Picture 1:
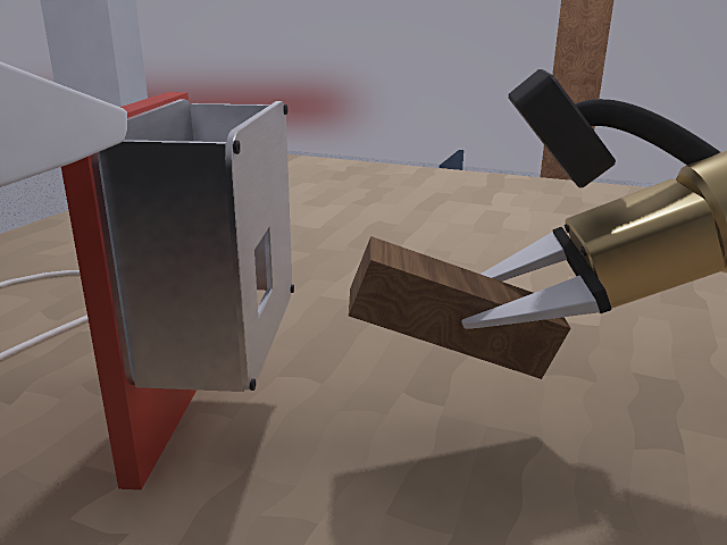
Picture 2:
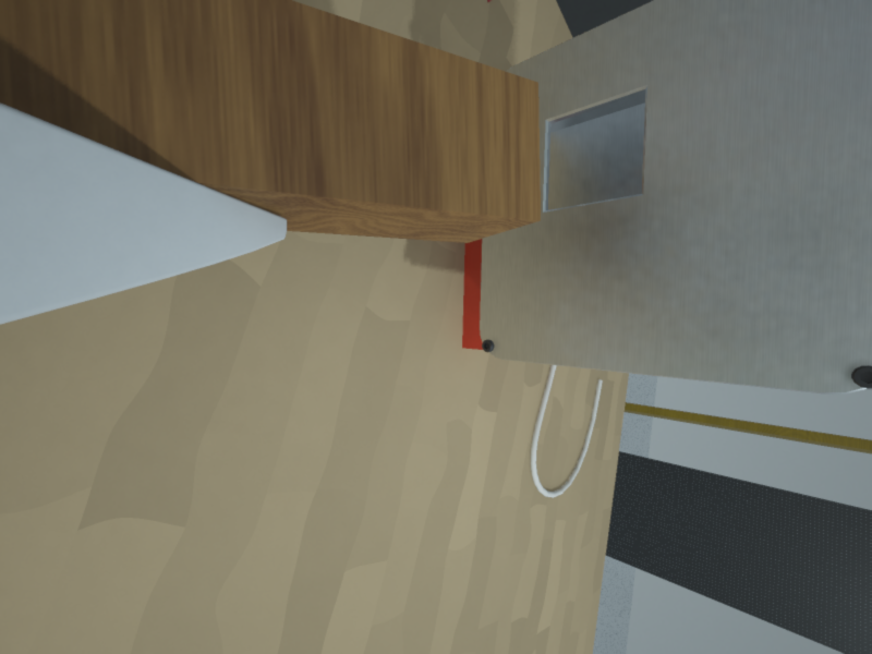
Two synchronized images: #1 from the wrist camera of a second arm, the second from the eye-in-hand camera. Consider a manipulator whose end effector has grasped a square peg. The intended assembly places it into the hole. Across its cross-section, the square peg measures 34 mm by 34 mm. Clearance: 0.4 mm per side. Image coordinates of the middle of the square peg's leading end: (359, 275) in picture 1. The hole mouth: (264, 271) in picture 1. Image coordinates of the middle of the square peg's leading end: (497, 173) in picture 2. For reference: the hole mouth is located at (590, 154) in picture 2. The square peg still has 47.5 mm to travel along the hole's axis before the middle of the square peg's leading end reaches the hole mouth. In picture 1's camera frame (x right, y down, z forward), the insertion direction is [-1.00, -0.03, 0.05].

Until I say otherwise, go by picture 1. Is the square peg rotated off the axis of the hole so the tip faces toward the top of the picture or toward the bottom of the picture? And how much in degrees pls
up, 16.7°
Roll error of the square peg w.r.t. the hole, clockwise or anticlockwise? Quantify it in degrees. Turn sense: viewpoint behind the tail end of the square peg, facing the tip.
anticlockwise, 1.1°
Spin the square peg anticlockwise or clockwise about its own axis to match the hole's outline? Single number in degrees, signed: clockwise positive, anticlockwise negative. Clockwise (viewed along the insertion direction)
1.1
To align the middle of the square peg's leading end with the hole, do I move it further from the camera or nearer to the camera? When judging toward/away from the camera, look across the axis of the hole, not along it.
nearer
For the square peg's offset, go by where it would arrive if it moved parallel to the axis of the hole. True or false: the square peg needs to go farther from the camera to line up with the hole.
False
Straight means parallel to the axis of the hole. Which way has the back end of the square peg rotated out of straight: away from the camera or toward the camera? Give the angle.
Away from the camera, 10.9°
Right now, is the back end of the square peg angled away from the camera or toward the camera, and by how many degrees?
Away from the camera, 10.9 degrees
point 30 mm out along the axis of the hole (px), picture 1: (322, 272)
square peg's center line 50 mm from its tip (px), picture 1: (445, 303)
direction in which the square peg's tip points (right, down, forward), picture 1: [-0.94, -0.32, -0.13]
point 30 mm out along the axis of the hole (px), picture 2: (554, 122)
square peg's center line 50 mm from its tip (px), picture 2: (321, 143)
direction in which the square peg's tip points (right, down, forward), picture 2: [0.88, -0.05, 0.48]
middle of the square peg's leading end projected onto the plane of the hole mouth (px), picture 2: (566, 210)
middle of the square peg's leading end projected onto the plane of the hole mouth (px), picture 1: (272, 272)
